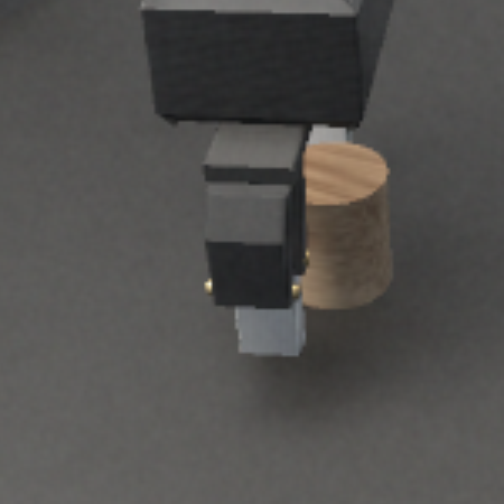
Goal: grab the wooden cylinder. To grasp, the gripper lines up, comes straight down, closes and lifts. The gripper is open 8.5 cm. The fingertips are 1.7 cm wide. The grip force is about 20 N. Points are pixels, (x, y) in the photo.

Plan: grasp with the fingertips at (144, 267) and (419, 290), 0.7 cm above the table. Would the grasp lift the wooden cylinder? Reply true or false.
true
